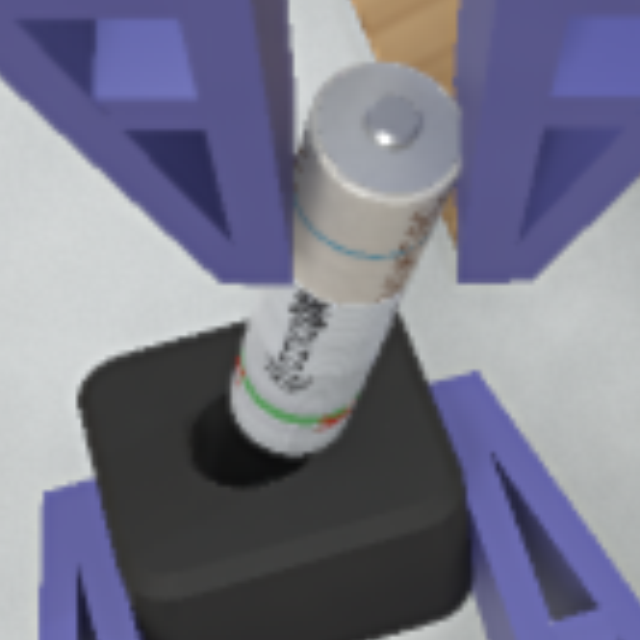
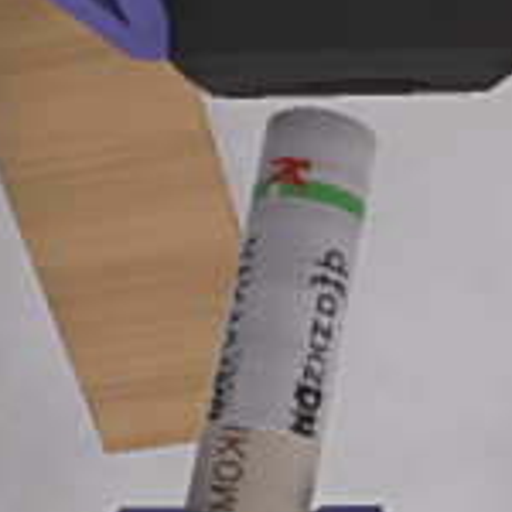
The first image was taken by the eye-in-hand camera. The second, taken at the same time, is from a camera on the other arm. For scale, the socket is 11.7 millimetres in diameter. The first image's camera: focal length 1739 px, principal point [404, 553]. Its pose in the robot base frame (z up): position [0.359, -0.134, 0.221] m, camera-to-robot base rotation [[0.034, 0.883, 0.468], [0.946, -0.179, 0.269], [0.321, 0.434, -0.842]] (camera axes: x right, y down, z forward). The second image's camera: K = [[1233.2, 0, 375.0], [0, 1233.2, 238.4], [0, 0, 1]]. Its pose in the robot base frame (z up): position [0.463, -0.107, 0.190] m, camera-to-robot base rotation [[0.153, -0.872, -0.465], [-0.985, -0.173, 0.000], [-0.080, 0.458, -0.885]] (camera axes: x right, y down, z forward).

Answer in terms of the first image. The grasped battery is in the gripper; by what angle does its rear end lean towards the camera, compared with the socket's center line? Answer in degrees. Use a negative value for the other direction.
+19
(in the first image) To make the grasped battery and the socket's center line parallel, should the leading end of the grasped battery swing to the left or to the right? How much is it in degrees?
13° right
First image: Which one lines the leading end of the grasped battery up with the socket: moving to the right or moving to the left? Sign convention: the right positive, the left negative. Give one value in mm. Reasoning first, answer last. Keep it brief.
Leading end at [289, 400], socket at [251, 432]
Gap along the axis ≈ 4.1 mm
Pushed straight in, it lands at [296, 429]
Its miss has a component of 43.7 px to the right
Scale that way ≈ 11.18 px/mm
Offset = 43.7 / 11.18 = 3.9 mm
Answer: -3.9
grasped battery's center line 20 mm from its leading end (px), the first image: [327, 297]
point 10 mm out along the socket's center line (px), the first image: [233, 359]
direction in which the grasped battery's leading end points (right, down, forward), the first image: [-0.21, 0.31, 0.93]
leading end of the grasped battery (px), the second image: [323, 129]
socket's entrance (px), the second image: [363, 84]
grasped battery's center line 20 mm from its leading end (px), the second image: [282, 336]
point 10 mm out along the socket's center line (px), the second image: [366, 191]
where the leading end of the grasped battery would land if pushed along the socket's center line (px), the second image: [322, 84]
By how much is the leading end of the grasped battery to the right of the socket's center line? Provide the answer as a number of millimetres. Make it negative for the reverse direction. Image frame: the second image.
-3.9
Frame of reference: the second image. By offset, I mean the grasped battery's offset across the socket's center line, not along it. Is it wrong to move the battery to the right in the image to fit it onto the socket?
No
